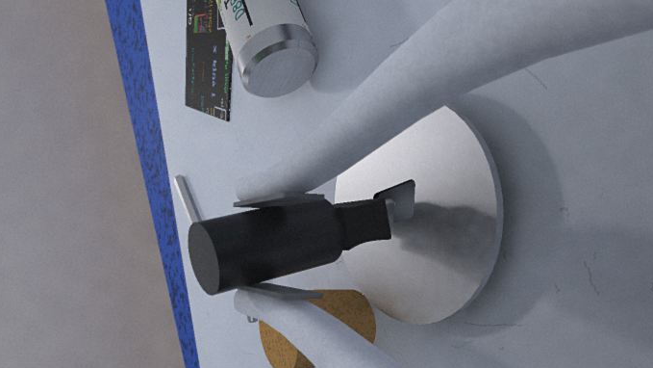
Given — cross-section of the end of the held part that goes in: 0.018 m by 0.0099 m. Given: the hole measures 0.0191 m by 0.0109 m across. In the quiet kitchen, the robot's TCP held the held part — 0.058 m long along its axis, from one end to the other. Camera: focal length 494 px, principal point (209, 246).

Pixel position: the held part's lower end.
(377, 216)
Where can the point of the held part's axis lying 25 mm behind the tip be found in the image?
(308, 233)
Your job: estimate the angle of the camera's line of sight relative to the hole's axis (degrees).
50
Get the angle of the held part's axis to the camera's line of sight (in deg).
51
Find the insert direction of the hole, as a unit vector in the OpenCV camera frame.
[0.94, -0.10, 0.33]
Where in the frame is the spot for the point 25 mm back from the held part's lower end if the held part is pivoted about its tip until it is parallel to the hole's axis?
(306, 222)
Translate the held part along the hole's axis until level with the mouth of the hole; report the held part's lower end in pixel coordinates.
(387, 215)
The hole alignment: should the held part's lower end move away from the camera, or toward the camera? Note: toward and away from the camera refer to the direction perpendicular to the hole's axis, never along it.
toward
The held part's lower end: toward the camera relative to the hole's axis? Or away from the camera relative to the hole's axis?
away
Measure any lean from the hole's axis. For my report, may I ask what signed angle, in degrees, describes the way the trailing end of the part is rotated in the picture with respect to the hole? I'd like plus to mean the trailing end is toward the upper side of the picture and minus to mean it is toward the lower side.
-7°
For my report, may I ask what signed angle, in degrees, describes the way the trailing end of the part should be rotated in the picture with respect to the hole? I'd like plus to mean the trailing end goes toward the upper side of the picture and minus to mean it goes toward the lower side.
+7°
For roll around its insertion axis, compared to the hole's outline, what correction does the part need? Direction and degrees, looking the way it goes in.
Counterclockwise 9°
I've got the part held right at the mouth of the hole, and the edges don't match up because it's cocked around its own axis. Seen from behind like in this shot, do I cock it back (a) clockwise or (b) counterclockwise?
b
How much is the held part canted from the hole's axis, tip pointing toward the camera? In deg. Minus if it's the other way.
-1
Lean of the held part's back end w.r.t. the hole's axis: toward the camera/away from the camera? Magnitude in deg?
1 degree toward
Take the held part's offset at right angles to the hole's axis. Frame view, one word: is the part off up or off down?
down
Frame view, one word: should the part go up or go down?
up
